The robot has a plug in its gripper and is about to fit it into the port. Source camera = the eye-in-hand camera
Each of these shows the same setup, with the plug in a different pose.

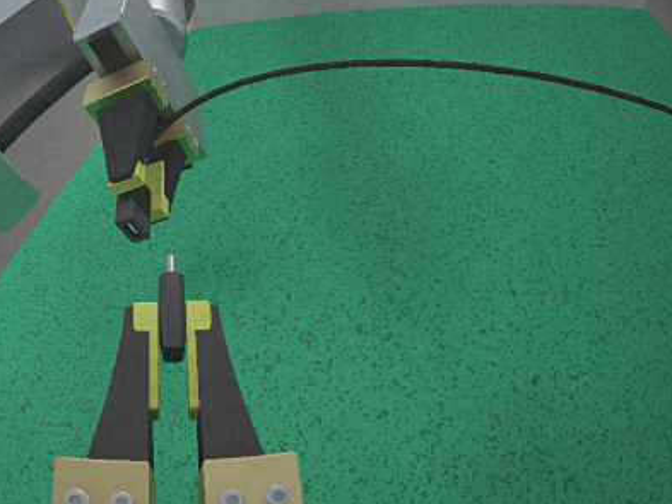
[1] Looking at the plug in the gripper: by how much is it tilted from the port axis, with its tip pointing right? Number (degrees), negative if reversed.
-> 0
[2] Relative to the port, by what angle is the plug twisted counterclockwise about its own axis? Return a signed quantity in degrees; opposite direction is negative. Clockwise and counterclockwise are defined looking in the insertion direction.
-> -25
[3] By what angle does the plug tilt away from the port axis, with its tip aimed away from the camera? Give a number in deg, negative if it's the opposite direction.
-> 0
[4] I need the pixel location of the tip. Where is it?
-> [171, 262]
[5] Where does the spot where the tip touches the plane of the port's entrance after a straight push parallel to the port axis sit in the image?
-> [169, 188]
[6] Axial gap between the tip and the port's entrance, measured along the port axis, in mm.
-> 28.3 mm

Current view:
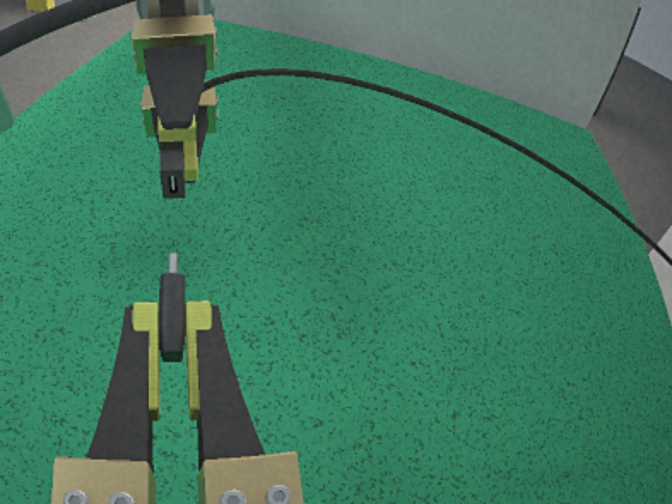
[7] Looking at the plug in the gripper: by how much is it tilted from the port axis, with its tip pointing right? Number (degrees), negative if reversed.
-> 1
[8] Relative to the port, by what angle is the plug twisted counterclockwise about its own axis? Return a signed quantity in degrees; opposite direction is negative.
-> -4
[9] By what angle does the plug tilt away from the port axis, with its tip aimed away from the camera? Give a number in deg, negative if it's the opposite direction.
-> -4
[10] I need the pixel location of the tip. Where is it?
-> [173, 260]
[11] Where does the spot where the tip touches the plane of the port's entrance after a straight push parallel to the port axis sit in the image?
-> [172, 179]
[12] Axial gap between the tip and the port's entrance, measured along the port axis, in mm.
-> 29.9 mm

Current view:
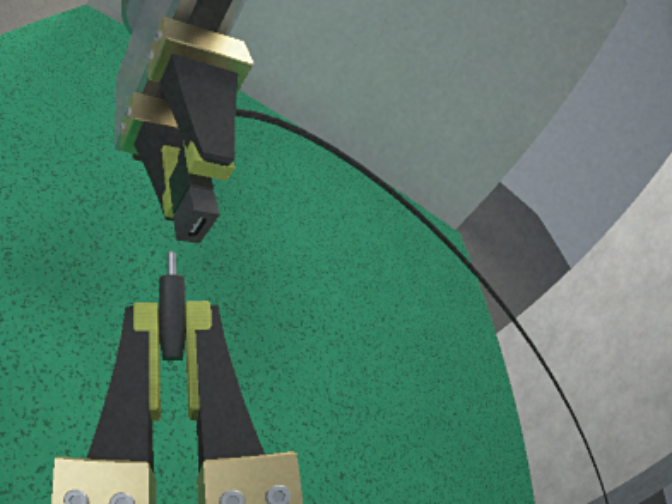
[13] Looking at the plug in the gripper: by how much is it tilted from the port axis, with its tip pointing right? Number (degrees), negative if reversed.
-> 6
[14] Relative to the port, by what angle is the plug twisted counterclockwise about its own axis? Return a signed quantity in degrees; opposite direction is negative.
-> 21
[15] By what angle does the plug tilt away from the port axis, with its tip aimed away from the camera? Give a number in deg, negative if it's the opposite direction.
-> -13
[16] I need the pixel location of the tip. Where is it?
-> [171, 256]
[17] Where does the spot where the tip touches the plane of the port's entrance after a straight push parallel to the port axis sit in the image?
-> [169, 239]
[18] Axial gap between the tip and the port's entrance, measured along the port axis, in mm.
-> 5.7 mm
